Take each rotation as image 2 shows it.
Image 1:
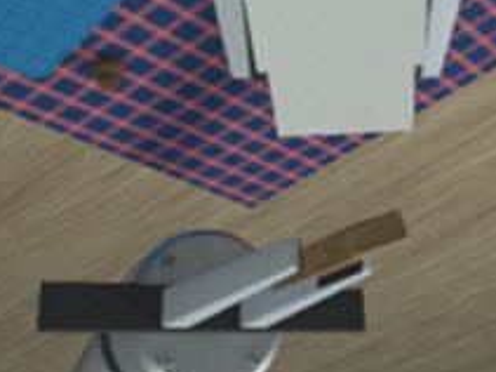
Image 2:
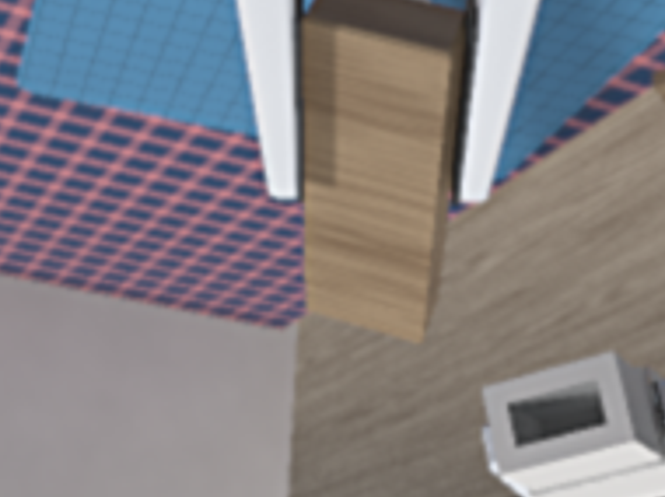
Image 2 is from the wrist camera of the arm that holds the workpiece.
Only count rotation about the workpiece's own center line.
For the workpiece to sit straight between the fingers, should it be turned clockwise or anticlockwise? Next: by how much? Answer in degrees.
Anticlockwise, 18°
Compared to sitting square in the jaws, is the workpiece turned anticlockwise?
No
